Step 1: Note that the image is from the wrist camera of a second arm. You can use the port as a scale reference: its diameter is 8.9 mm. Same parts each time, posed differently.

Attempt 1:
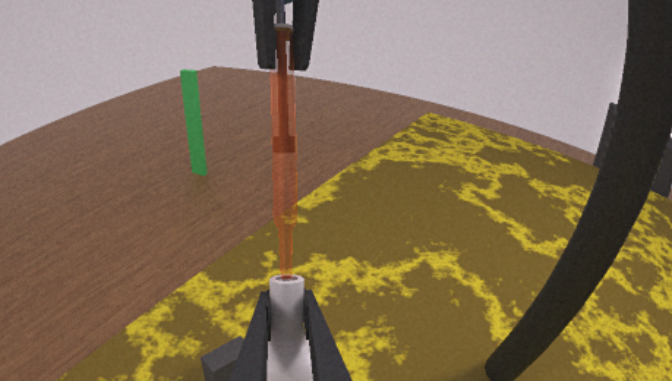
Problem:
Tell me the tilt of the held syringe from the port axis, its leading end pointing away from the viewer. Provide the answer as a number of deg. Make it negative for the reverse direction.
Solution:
0
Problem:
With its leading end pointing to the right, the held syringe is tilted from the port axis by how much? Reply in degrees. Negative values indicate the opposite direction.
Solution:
0
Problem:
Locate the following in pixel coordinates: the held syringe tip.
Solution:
(286, 277)
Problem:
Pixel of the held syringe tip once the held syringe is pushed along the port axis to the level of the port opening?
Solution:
(286, 278)

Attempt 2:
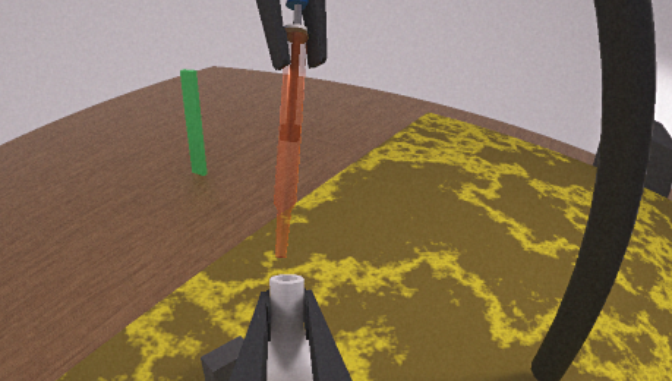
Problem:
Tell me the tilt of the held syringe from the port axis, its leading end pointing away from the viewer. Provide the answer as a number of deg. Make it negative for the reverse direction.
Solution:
-5
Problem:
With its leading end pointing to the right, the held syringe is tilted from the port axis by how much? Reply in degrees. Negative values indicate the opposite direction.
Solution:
-6
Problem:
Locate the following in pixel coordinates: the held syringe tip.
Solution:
(280, 257)
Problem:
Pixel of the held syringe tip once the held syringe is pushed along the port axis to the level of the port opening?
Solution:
(280, 272)

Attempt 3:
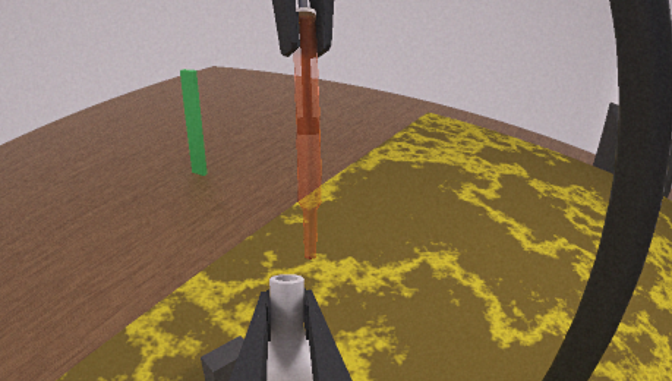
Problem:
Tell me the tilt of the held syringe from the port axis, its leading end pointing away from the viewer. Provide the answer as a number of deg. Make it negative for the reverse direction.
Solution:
0
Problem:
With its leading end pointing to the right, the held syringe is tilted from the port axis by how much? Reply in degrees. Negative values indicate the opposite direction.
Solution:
0
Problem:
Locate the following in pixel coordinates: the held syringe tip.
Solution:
(310, 257)
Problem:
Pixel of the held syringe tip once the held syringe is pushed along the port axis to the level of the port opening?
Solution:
(310, 276)

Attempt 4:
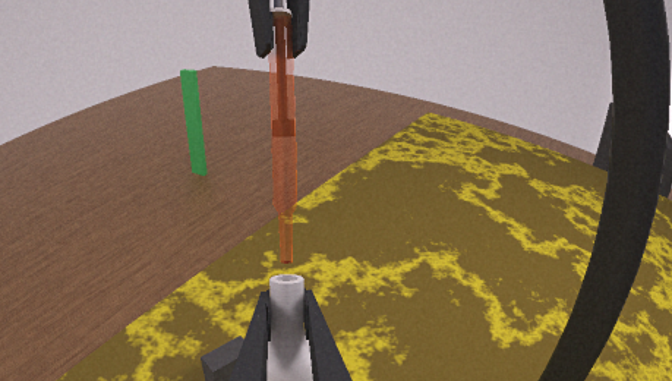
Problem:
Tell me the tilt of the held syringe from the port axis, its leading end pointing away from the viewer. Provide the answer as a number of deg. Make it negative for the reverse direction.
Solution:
0
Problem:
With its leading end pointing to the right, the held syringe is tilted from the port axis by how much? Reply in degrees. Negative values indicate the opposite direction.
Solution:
0
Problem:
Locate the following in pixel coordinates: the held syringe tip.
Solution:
(286, 262)
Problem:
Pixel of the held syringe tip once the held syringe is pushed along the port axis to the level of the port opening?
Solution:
(286, 278)

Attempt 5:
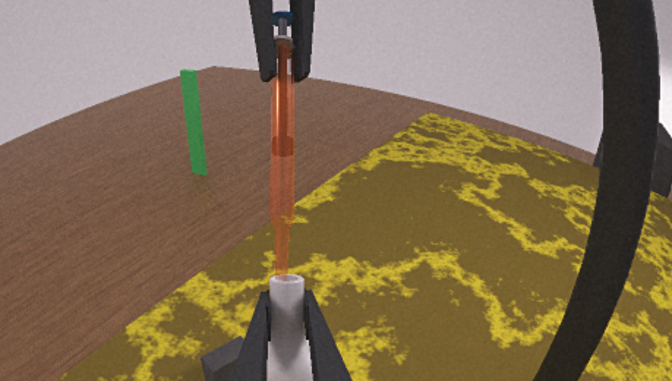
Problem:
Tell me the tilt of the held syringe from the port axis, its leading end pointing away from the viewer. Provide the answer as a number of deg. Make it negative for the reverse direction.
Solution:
-14
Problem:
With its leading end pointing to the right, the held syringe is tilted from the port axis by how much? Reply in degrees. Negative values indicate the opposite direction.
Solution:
-2
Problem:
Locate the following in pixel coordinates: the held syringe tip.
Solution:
(281, 279)
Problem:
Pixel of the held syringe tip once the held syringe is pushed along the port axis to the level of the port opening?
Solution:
(281, 282)

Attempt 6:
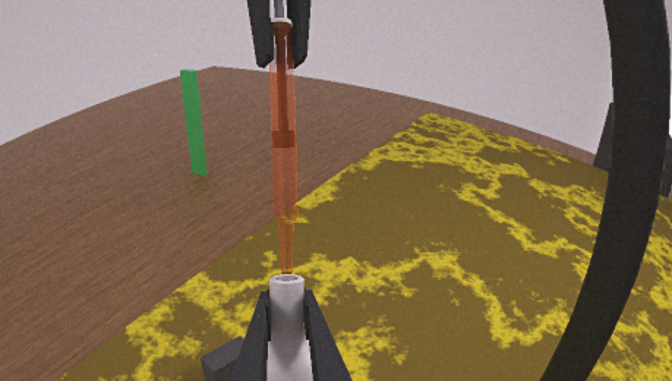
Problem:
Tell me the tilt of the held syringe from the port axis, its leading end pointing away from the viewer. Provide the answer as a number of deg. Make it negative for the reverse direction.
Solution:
0
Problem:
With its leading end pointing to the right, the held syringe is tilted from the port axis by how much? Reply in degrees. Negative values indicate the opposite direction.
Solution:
0
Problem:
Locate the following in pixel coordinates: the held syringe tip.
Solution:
(286, 272)
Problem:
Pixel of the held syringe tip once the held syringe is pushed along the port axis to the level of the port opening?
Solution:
(286, 278)

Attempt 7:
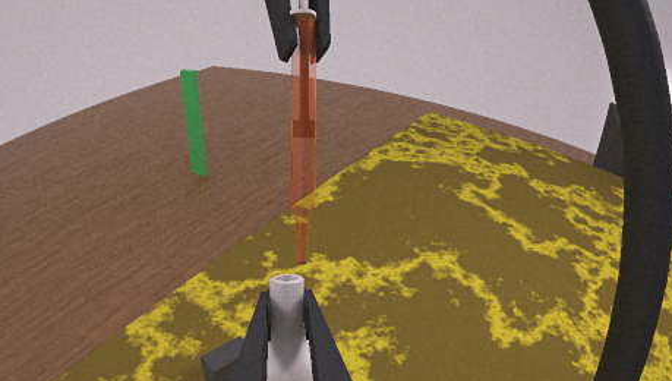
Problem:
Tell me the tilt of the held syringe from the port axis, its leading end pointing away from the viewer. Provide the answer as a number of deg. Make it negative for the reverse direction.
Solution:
-1
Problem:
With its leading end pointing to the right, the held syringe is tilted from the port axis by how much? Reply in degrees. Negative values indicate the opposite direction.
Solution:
-2
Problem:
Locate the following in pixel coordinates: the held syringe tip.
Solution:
(301, 262)
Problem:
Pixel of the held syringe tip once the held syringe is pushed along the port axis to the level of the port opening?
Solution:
(301, 278)

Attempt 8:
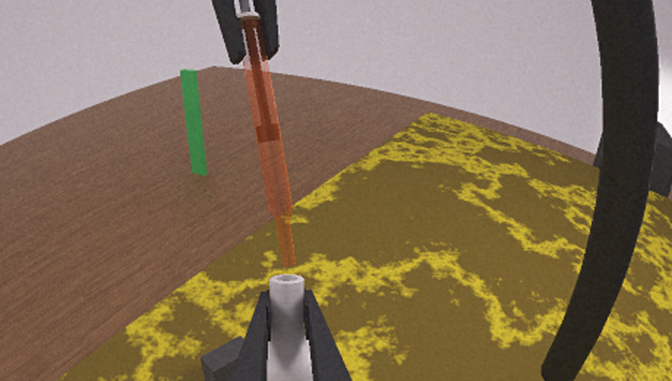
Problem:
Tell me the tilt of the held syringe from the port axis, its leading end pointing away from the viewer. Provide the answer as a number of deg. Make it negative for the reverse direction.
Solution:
4
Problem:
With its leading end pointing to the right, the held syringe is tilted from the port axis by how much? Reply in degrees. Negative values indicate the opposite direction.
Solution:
8
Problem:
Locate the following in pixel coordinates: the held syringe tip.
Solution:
(289, 264)
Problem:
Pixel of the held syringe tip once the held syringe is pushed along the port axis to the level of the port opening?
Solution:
(289, 277)
